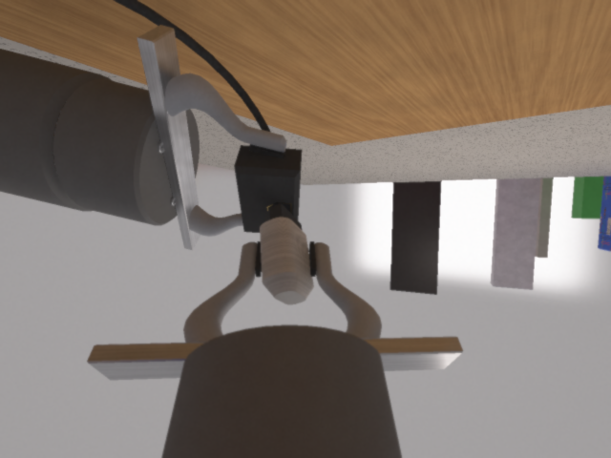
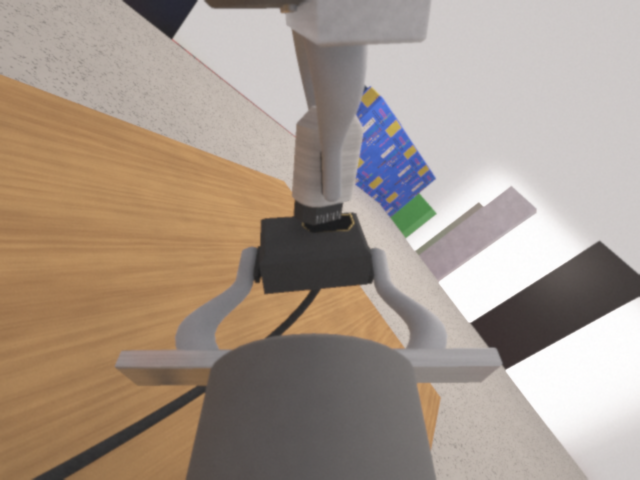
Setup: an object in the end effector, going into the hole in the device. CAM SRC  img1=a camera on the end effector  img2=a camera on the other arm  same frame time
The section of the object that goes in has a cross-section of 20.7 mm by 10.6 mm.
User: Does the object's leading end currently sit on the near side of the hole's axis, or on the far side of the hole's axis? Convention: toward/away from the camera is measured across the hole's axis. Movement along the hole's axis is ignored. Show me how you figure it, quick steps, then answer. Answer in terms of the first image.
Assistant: The first image: tip at (282, 217), hole at (279, 218)
The second image: tip at (320, 217), hole at (328, 223)
Let g be the gap along the axis, d the offset away from the first image's camera, and s the offset to the right in the first image
s ≈ 1.4 mm
In the first image it looks -0.7 mm out along the axis: 0.72 g + 0.7 d = -0.7
In the second image it looks -3.5 mm across the axis (right is positive): 1.0 d - 0.07 s = -3.5
Solving: g = 2.3 mm, d = -3.4 mm
So: Near side
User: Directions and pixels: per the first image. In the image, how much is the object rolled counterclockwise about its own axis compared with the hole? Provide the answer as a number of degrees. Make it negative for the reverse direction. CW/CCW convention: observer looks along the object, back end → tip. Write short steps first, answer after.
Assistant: Across its tip, its midline runs from (273, 221) to (291, 213)
Matched to the hole, that would run from (271, 218) to (292, 216)
So it's rolled about 31° counterclockwise
So: +31
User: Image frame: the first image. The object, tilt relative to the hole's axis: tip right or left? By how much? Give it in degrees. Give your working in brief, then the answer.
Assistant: Tip at (282, 217)
30 mm back along its center line: (287, 271)
If it were straight, that would be at (276, 266)
The difference has a component of 11.8 px right
At about 2.28 px/mm, that's 11.8 / 2.28 = 5.2 mm
Its back end leans asin(5.2 / 30) = 10° that way, so its tip points left
So: Left, 10 degrees
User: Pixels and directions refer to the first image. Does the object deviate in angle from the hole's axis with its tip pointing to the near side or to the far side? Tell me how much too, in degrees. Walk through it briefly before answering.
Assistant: If it were straight, the object would be seen about 46° from end-on
It's seen about 53° from end-on
Its back end leans 53 - 46 = 7° to the far side, so its tip points to the near side
So: Near side, 7 degrees
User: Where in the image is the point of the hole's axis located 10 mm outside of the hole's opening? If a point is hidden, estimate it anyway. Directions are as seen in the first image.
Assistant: (277, 233)
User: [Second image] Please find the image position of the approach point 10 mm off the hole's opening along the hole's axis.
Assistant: (328, 203)
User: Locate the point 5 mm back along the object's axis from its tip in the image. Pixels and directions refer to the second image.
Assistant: (321, 206)
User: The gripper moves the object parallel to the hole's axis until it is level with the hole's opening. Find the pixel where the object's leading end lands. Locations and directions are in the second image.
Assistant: (320, 221)
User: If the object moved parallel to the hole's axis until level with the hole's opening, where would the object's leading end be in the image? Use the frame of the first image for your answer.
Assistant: (282, 214)
